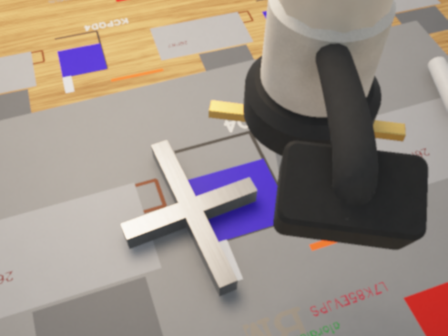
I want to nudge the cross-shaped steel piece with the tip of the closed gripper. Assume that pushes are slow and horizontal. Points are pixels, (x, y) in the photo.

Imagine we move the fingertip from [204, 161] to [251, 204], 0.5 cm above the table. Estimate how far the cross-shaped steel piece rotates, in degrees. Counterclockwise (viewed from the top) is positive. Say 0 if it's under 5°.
-19
